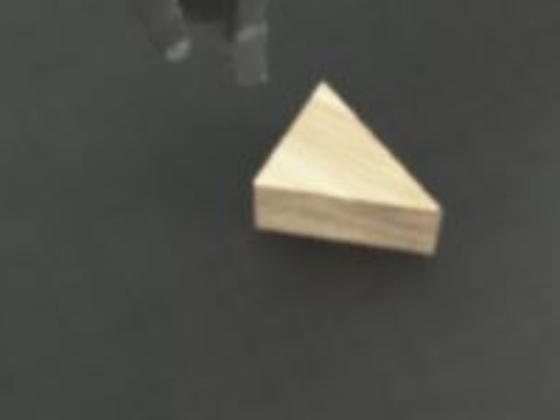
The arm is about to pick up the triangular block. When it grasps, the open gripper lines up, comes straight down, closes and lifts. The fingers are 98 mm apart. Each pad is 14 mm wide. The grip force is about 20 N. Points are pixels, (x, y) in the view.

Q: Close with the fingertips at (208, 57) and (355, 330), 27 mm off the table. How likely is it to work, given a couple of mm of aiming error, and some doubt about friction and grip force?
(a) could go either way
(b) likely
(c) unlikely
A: a
